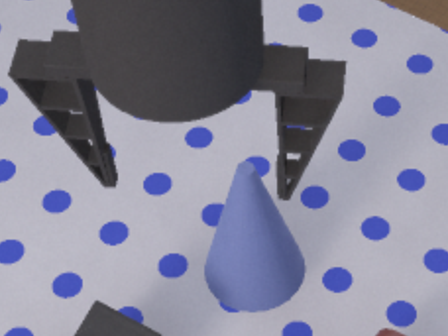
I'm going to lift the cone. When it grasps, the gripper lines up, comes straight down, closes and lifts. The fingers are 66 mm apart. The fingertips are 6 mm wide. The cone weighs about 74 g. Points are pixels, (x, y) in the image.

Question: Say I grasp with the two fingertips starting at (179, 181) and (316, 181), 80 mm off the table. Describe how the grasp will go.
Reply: It's held firmly, and lifts cleanly.
